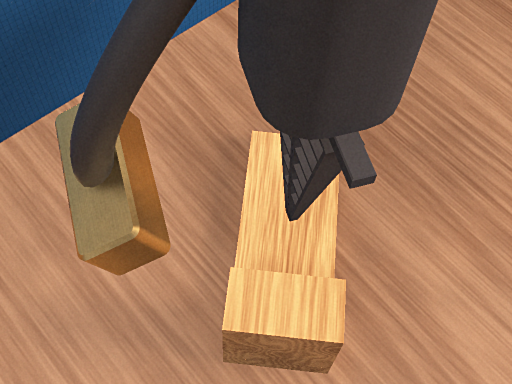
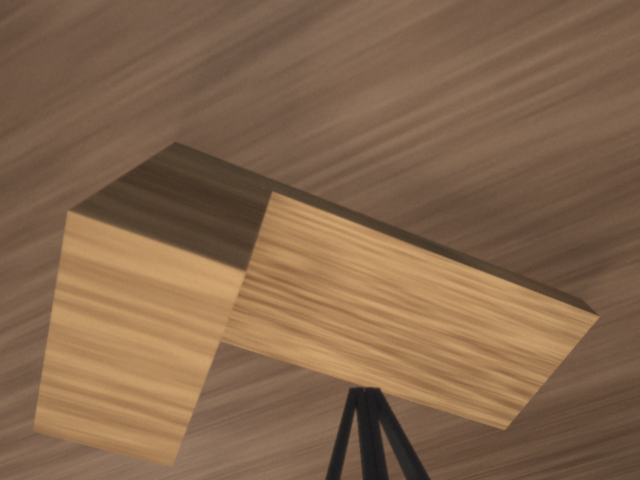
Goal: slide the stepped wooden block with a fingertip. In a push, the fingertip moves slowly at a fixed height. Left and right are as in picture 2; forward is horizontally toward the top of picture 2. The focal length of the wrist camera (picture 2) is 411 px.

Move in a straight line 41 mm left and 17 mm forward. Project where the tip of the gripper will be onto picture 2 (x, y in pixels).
(171, 332)

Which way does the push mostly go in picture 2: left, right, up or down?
left

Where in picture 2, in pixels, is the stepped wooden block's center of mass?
(281, 301)

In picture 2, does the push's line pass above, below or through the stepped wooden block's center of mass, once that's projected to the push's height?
Through it

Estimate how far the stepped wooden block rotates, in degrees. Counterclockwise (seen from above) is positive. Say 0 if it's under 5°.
0

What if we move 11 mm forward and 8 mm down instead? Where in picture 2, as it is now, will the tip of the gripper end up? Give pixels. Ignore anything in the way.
(364, 333)

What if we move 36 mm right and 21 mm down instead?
(486, 335)
